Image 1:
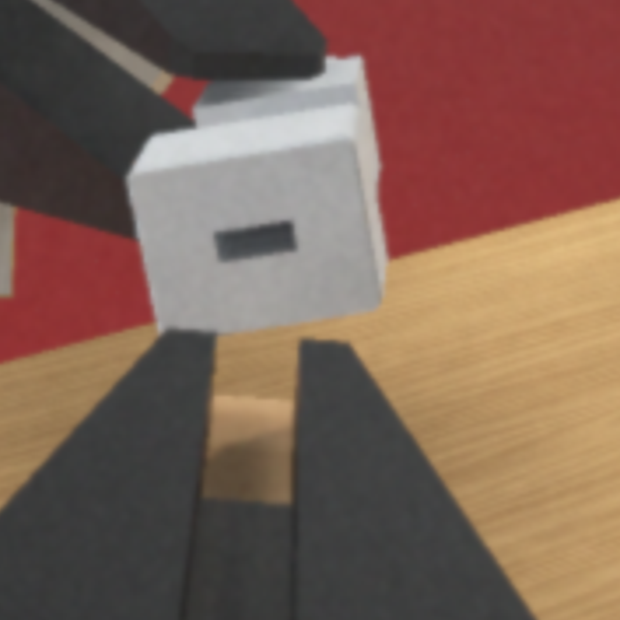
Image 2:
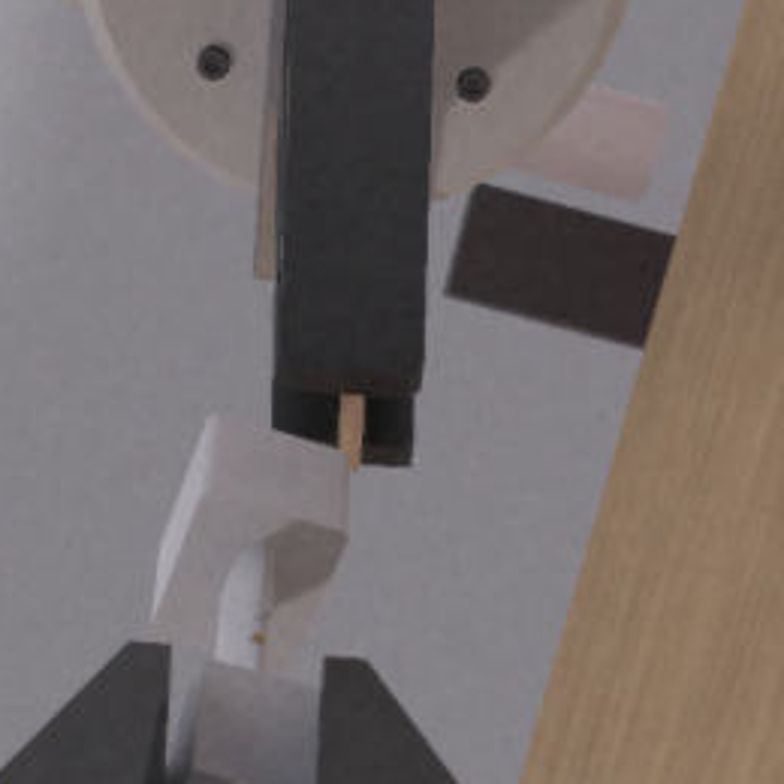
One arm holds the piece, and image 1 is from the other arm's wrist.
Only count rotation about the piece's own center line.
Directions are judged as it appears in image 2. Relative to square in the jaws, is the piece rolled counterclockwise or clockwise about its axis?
Clockwise
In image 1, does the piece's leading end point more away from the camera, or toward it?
Toward
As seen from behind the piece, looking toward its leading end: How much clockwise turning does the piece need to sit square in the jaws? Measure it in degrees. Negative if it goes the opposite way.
-15
